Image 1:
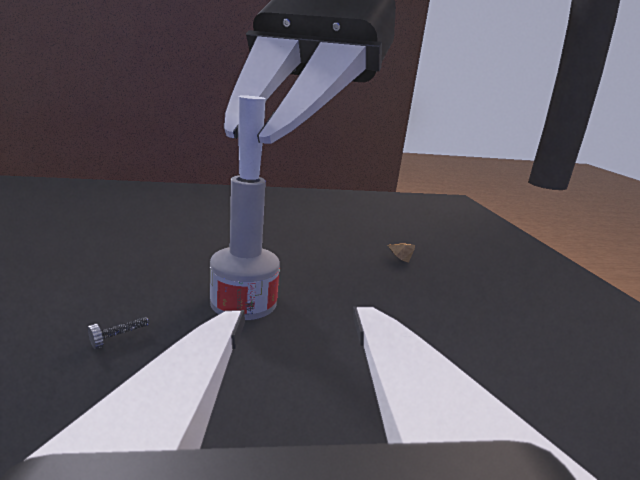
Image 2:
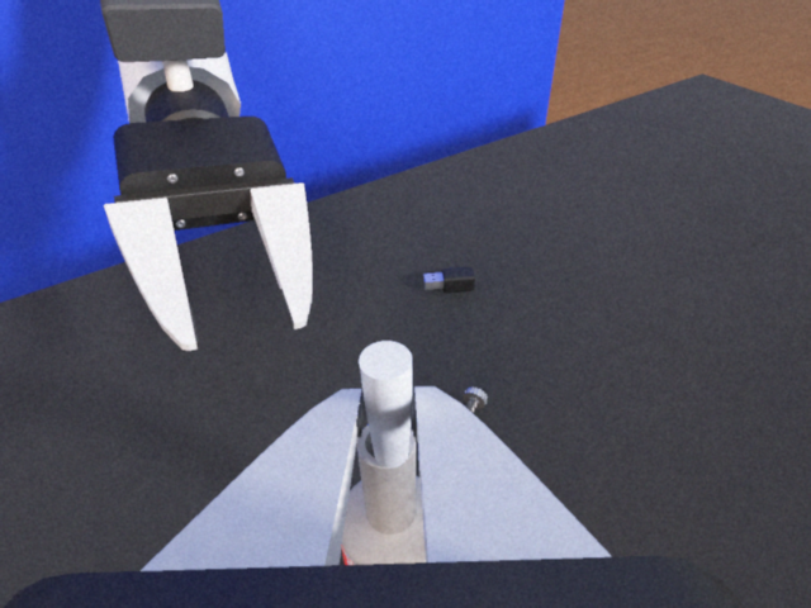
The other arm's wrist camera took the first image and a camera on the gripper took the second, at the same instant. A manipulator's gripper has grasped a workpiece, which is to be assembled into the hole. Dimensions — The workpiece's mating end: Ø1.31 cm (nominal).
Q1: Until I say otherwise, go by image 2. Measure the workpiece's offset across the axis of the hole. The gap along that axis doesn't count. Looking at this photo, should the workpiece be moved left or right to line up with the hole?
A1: It should be moved left.

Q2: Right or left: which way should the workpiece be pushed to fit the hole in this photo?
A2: It should be pushed to the left.

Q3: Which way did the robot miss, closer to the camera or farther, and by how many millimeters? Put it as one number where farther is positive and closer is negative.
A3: -4.3 mm

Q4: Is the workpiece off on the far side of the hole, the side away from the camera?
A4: No

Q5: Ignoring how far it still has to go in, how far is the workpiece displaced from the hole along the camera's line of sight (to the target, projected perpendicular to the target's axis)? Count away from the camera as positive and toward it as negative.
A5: -4.3 mm
